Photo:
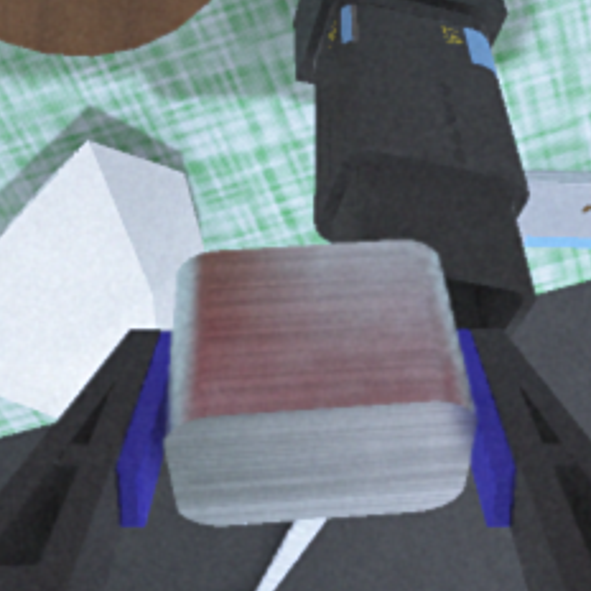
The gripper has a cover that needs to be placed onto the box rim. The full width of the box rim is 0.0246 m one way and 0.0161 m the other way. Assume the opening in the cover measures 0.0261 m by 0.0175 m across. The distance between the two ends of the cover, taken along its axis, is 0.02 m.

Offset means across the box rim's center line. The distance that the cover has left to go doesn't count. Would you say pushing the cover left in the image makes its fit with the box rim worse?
Yes

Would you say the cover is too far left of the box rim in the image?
Yes

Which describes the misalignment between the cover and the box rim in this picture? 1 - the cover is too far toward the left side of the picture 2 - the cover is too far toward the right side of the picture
1

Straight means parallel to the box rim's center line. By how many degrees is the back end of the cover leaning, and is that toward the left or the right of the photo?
4°, toward the right.

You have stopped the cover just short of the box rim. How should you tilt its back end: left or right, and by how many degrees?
Left, 4°

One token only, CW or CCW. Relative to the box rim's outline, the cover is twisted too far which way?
CCW

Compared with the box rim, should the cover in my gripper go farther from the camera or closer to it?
It should go farther from the camera.

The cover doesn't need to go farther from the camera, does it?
Yes, it does.
